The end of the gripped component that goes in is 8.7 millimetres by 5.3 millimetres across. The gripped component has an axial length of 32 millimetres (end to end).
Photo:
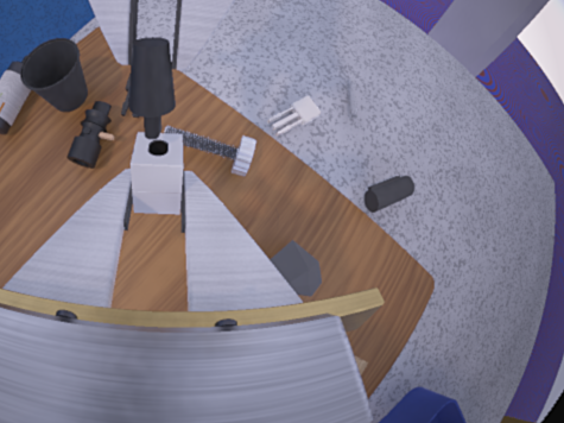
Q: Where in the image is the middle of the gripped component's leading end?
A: [153, 133]
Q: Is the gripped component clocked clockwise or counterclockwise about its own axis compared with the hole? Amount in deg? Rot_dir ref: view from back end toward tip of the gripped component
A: clockwise, 9 degrees
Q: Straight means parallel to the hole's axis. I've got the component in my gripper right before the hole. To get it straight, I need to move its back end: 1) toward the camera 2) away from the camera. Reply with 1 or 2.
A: 2
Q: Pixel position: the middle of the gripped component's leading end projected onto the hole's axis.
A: [158, 132]
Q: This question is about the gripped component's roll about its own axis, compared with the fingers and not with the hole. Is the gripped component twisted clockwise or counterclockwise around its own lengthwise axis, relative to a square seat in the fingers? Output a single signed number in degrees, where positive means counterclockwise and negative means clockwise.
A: +1
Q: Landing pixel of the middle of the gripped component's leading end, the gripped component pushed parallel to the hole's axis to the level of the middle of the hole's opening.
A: [153, 148]
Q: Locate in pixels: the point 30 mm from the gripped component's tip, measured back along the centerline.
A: [151, 49]
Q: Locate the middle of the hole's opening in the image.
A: [158, 147]
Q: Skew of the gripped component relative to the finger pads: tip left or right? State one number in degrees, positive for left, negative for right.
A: -2
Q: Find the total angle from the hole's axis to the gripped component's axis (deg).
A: 3 degrees
